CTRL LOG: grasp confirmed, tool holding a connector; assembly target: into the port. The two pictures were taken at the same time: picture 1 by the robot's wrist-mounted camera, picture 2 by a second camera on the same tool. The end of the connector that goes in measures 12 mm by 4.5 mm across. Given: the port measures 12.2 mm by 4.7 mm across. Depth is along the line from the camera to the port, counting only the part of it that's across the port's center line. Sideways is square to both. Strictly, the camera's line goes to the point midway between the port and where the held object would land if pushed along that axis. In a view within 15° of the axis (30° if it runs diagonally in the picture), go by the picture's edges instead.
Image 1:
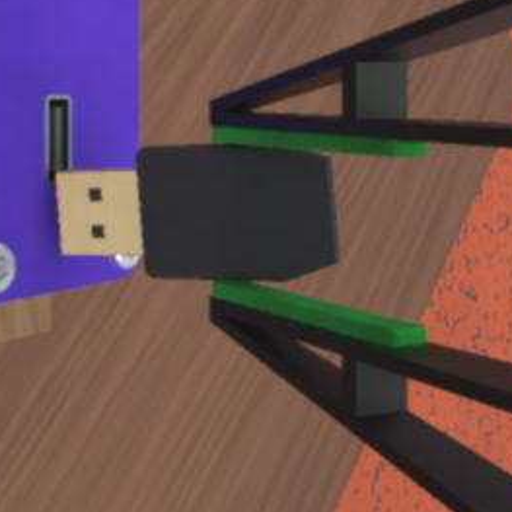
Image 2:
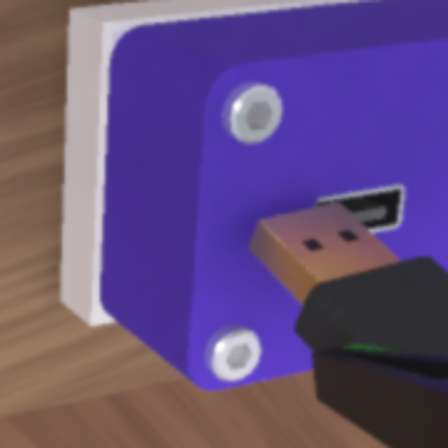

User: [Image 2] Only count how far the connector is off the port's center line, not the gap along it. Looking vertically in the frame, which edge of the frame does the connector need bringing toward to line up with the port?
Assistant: The top edge

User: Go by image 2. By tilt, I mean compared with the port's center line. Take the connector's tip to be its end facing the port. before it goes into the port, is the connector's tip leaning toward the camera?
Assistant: yes

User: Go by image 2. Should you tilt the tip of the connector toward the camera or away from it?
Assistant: away

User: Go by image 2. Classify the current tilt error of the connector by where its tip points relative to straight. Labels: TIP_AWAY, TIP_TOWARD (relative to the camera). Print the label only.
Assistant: TIP_TOWARD

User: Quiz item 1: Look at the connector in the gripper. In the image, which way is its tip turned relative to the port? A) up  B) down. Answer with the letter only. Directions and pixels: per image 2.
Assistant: A

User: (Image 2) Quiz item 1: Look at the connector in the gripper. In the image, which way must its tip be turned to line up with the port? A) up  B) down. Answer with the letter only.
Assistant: B

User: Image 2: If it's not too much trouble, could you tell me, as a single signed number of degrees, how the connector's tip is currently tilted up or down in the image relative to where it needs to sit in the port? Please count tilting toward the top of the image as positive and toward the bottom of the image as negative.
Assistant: +14.5°

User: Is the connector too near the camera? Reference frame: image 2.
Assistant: Yes
